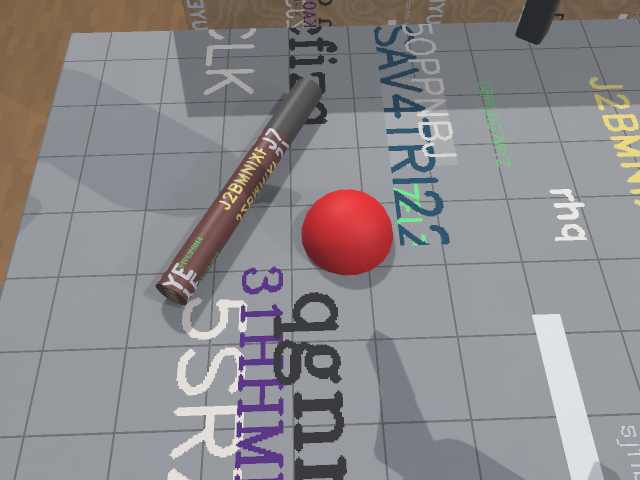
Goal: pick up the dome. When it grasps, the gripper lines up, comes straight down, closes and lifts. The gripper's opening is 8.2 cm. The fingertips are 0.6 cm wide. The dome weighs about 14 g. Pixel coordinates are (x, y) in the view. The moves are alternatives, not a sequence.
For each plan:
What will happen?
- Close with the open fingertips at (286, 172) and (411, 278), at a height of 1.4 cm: It slips out of the fingers as they lift.
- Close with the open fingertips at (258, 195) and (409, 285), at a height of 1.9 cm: The fingers miss it, and close on air.
